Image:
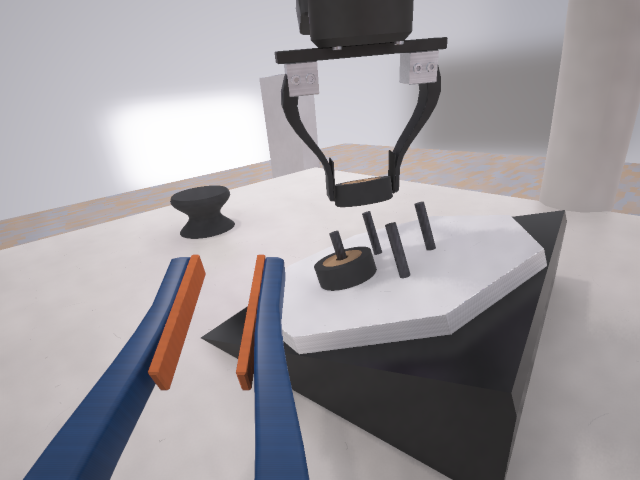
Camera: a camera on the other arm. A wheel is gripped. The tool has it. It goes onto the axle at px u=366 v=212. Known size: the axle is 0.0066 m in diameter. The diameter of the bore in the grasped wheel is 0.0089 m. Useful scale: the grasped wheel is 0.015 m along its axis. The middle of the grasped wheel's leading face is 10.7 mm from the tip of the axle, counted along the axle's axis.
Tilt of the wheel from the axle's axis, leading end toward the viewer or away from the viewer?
toward
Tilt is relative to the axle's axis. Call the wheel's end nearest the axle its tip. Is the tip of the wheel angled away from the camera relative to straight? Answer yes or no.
no
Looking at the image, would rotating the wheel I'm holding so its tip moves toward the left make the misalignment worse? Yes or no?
Yes
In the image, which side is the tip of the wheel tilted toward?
Left
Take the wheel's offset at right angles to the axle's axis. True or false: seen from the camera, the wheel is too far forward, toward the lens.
True
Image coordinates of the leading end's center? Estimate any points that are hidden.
(363, 201)
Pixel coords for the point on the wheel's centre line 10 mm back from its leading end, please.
(361, 187)
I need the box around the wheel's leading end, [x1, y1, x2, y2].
[335, 196, 392, 207]
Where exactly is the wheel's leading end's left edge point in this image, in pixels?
(335, 206)
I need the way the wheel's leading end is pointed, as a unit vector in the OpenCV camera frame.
[0.16, 0.97, 0.20]
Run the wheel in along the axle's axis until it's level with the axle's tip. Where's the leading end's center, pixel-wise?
(368, 216)
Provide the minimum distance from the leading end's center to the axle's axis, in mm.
16.7 mm
